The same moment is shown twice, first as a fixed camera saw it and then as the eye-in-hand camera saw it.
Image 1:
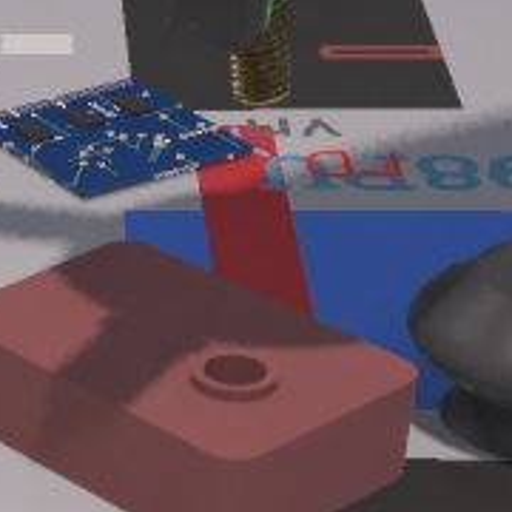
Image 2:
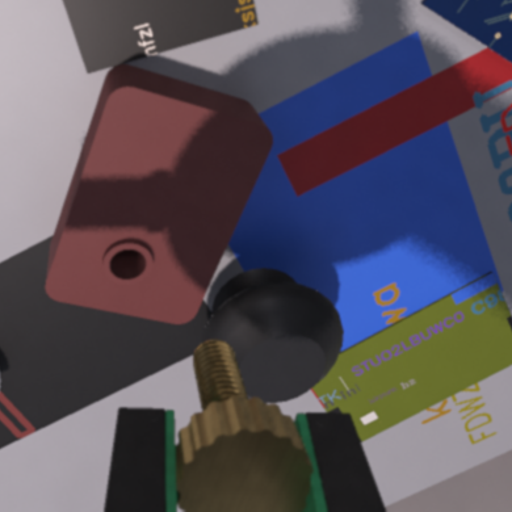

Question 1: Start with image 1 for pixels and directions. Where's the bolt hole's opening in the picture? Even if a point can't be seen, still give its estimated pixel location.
(234, 369)

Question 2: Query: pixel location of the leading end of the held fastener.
(262, 95)

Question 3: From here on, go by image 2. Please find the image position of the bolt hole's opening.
(127, 264)

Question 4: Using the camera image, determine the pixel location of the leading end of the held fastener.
(213, 357)

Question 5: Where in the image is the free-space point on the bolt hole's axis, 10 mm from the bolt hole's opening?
(129, 286)

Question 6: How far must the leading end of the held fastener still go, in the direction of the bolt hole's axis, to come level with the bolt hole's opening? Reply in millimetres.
44.7 mm

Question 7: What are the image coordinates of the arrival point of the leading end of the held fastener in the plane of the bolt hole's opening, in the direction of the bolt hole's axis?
(184, 242)

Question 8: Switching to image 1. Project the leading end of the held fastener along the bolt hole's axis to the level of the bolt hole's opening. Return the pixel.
(238, 321)

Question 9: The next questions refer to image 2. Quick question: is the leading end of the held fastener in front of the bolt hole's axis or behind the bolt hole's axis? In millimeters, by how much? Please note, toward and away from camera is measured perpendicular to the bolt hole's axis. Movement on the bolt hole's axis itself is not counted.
in front, 4.3 mm

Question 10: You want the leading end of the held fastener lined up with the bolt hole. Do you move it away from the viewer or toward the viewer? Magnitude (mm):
away, 4.3 mm

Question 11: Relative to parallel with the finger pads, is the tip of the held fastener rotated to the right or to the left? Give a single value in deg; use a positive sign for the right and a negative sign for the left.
-3

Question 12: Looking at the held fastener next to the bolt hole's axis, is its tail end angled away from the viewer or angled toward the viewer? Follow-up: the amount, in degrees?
toward, 9°

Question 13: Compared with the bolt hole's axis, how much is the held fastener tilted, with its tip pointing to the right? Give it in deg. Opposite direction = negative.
1
